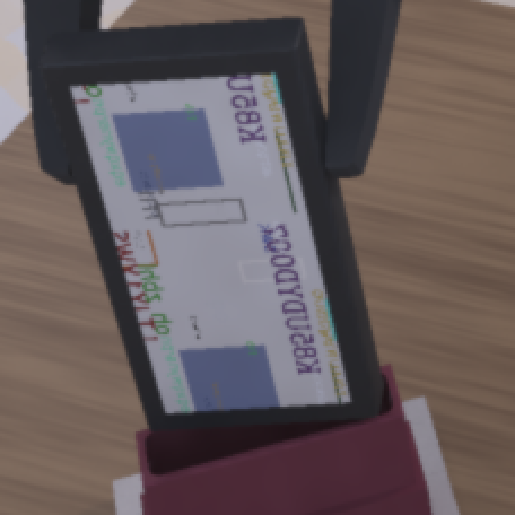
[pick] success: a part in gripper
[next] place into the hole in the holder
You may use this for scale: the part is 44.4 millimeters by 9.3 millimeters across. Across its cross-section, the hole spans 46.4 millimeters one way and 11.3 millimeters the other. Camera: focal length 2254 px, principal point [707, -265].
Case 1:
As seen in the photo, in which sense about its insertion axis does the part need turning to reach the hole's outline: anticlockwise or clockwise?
anticlockwise
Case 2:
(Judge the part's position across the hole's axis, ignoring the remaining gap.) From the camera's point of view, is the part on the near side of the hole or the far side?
The far side.
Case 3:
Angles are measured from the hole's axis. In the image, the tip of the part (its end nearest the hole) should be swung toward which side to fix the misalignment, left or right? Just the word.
left
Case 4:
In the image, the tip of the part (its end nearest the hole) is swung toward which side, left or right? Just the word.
right
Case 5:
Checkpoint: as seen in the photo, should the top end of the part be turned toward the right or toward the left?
right
